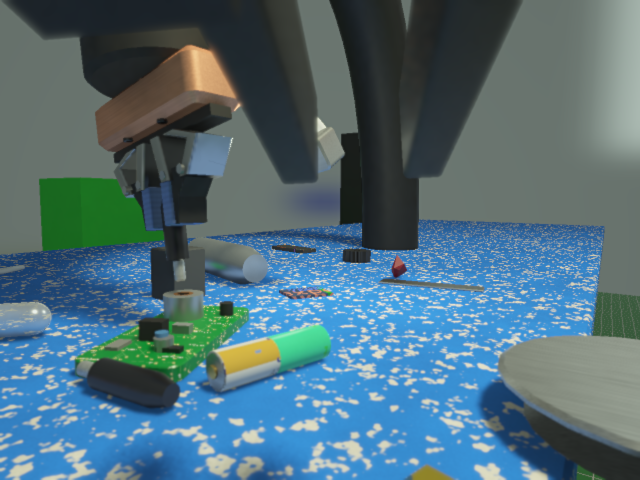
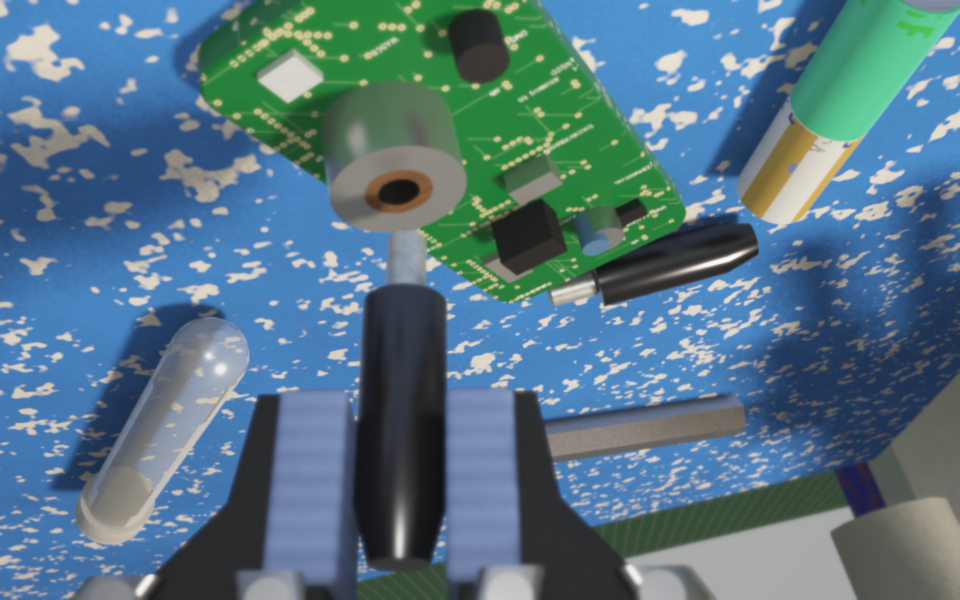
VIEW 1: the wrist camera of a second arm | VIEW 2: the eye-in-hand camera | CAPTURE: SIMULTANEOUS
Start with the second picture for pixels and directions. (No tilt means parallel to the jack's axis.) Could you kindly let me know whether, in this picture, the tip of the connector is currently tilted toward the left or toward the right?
The tip is tilted toward the right.
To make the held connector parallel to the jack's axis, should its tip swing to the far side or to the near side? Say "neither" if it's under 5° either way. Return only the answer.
neither
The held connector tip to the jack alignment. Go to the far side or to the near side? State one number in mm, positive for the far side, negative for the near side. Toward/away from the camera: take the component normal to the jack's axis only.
-1
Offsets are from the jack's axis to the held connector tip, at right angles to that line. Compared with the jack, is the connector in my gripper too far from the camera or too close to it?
It's too far from the camera.
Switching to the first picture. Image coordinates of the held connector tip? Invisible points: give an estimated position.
[180, 280]
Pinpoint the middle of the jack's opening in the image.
[183, 293]
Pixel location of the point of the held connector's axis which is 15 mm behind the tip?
[177, 251]
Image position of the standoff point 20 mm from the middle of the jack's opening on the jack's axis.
[182, 254]
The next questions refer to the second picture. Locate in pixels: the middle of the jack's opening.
[398, 192]
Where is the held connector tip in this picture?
[407, 236]
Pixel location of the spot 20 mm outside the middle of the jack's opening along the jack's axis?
[422, 312]
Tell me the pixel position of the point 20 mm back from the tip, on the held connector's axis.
[403, 365]
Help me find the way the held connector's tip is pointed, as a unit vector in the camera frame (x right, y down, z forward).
[-0.02, -0.87, 0.50]
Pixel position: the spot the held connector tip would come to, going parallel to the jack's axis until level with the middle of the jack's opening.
[399, 198]
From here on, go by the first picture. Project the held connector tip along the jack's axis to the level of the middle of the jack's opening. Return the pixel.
[180, 294]
